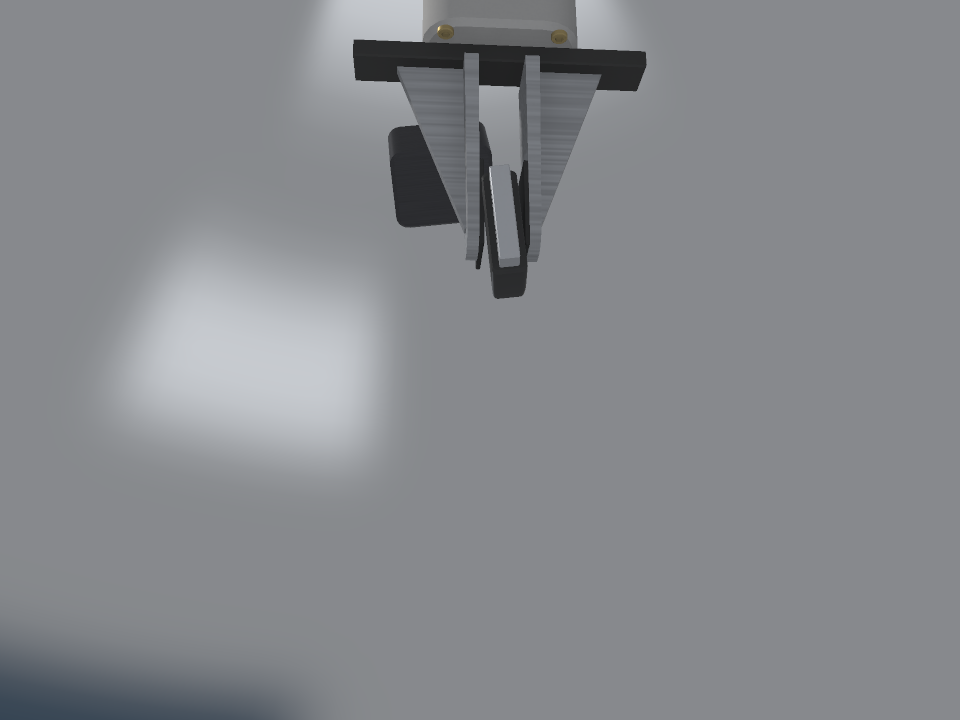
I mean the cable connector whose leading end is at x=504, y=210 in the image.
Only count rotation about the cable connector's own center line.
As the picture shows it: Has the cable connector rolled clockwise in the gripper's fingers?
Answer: No
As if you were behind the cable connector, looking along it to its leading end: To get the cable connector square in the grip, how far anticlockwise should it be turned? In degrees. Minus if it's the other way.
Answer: +6
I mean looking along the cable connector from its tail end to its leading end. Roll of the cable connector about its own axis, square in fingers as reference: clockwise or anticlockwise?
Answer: Clockwise
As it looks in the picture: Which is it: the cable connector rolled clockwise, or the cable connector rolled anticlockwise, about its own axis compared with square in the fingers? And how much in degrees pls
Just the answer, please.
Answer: 6° anticlockwise
